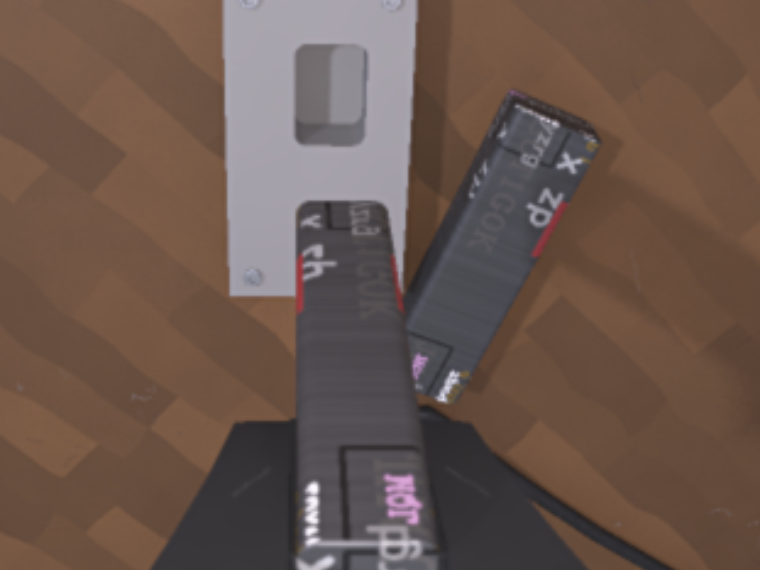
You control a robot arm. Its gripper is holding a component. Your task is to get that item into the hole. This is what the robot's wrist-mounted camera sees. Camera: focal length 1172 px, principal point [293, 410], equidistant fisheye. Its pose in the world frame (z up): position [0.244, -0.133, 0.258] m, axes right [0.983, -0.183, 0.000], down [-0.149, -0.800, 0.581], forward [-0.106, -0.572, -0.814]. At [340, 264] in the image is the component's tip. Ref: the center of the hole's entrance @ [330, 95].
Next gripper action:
It's lined up and straight, so push it straight in.
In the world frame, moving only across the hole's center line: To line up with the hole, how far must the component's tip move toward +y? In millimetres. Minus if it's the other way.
0
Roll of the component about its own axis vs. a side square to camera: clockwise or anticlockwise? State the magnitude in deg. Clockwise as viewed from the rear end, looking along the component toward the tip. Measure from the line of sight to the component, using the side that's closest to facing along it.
5° clockwise
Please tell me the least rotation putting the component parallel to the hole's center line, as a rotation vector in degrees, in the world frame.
[0, 0, 0]
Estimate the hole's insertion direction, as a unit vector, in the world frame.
[0.00, 0.00, -1.00]
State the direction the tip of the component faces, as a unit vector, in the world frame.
[0.00, 0.00, -1.00]
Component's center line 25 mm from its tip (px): [347, 348]
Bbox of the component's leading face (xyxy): [295, 199, 388, 324]
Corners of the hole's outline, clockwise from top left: [294, 43], [368, 44], [364, 146], [293, 145]
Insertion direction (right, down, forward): [0.00, -0.58, 0.81]
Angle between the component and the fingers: 12°
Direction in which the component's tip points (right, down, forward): [0.00, -0.58, 0.81]
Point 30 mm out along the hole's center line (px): [334, 148]
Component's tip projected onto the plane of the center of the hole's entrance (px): [328, 94]
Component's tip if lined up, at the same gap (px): [344, 265]
